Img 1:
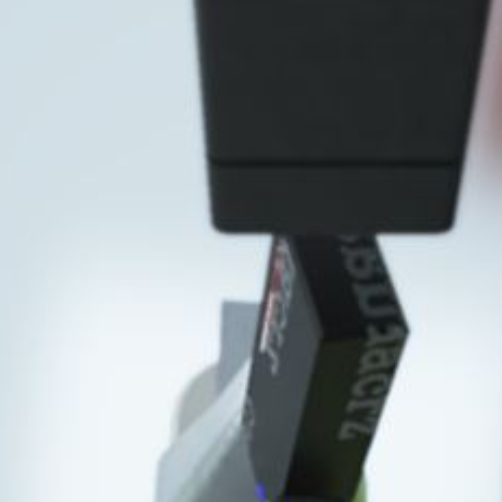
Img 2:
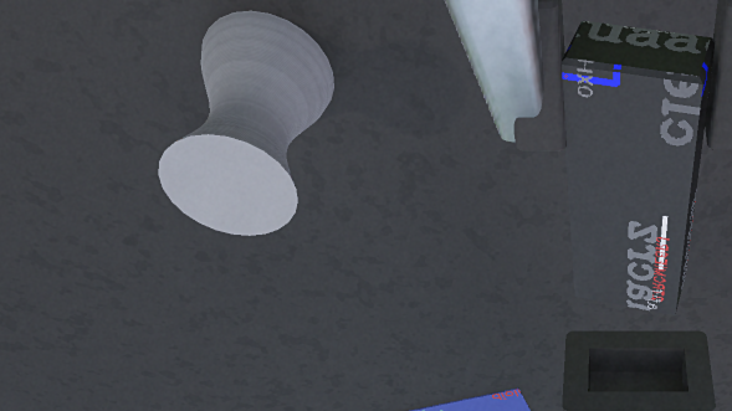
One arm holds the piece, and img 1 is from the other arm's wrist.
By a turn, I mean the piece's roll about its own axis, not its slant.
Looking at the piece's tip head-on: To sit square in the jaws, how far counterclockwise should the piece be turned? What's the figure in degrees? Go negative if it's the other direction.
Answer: -14
